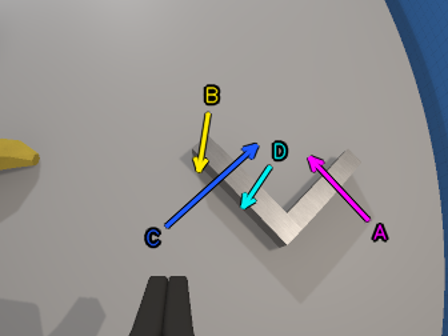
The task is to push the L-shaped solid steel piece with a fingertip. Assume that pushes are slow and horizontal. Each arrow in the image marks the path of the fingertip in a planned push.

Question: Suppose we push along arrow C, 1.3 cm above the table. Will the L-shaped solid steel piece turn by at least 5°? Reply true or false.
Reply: true
